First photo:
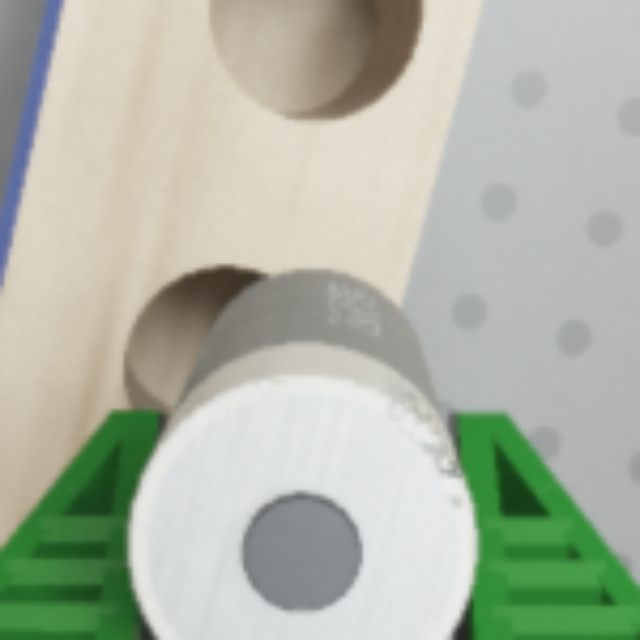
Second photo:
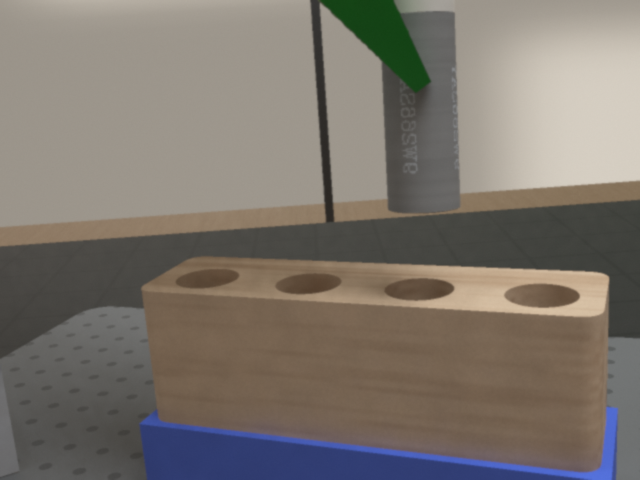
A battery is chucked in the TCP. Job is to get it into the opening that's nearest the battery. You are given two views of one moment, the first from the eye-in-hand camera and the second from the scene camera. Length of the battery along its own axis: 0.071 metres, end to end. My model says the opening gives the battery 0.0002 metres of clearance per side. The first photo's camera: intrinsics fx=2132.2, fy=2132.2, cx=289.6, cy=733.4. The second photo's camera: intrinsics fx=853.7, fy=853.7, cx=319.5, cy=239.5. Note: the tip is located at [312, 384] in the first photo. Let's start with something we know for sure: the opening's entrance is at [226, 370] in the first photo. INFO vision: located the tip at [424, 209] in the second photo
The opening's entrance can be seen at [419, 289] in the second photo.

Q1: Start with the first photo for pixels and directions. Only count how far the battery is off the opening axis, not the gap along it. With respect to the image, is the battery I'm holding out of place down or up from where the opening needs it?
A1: up
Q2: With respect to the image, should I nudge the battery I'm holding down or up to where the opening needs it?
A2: down
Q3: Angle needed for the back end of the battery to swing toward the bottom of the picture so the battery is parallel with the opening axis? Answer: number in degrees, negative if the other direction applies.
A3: 0.2
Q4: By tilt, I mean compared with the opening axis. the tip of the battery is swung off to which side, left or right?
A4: right
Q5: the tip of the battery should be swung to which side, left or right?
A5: left
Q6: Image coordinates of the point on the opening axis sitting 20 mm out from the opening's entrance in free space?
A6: [238, 399]
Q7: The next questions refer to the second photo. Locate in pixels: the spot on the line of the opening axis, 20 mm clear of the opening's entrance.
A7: [416, 225]
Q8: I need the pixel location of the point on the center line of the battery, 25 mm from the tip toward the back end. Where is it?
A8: [420, 122]
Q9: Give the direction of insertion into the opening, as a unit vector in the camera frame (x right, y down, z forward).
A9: [0.07, 0.96, 0.26]
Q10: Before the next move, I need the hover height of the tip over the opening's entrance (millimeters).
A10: 26.6
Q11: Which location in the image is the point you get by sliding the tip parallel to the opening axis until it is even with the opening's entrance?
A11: [427, 295]
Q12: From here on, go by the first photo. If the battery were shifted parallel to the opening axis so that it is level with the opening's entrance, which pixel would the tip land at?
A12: [288, 346]
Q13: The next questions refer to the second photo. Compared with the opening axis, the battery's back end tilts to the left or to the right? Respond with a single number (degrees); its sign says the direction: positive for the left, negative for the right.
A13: -0.2
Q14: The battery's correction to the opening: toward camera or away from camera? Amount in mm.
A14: Away from camera, 6.4 mm.
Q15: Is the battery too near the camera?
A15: Yes
